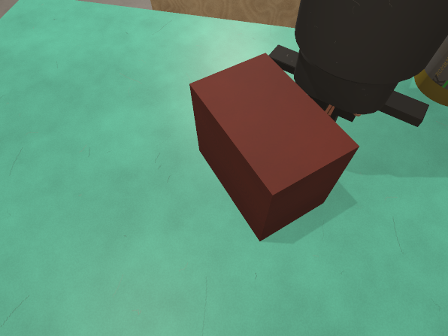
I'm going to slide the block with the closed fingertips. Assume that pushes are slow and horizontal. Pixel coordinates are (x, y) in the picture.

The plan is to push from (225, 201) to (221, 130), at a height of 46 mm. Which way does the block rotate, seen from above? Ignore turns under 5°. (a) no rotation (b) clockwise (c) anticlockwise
b

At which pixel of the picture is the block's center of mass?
(262, 148)
